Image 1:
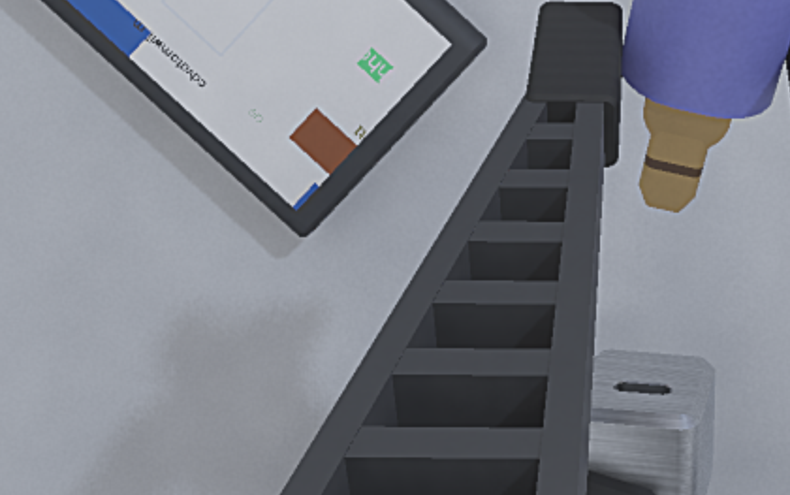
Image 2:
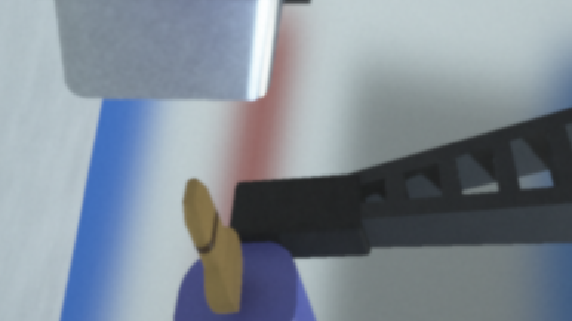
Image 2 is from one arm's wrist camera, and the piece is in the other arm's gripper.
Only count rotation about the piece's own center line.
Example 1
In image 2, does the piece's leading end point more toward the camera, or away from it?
Toward

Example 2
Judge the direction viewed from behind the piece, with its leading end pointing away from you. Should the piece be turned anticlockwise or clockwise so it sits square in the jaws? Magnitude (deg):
Anticlockwise, 6 degrees

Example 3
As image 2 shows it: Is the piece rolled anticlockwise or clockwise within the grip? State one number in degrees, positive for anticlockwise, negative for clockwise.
6

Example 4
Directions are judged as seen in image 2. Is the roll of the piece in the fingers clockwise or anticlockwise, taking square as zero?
Anticlockwise

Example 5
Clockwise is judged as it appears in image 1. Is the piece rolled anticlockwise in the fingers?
No
